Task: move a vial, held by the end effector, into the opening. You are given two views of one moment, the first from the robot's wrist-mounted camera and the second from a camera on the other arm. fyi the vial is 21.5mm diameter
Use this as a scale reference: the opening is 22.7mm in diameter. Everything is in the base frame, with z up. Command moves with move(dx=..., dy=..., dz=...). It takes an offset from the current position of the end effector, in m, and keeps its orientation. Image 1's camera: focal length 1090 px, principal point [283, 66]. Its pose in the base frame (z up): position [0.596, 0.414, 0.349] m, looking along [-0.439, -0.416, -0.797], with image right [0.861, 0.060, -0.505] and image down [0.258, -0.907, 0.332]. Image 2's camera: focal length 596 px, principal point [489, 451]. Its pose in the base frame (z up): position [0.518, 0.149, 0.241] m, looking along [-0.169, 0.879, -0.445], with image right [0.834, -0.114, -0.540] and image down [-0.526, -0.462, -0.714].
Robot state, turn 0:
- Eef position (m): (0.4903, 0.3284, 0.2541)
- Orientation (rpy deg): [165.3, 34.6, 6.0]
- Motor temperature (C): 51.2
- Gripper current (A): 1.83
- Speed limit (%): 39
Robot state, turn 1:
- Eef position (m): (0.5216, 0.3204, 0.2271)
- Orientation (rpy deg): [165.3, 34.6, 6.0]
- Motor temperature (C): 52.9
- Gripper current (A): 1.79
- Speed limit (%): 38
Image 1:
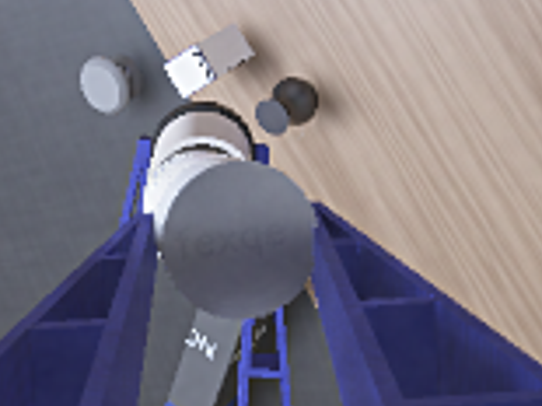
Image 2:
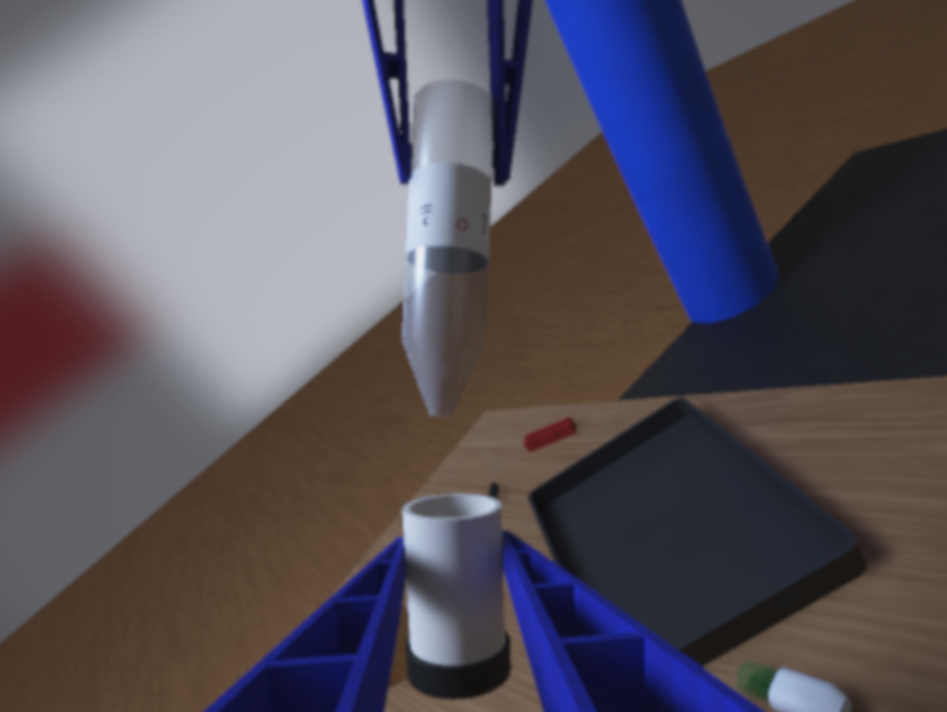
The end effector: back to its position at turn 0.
move(dx=-0.0313, dy=0.0080, dz=0.0270)
